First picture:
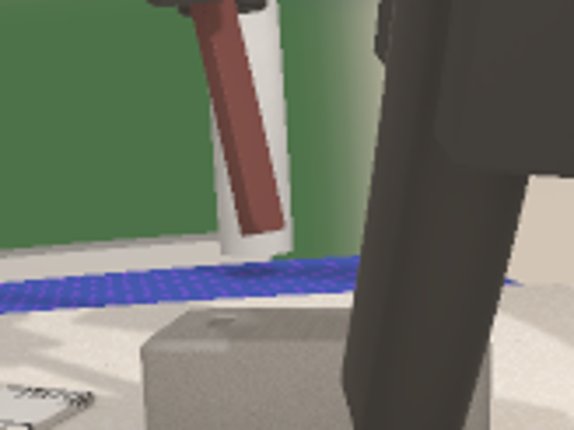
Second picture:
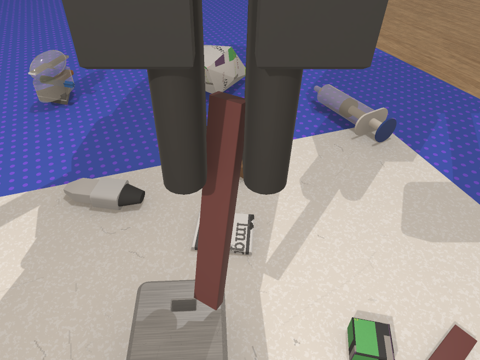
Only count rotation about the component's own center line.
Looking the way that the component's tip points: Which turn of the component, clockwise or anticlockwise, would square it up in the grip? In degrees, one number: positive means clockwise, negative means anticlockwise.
-31

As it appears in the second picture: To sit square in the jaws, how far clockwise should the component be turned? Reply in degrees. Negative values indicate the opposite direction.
-31

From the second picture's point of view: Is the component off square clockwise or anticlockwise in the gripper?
Clockwise
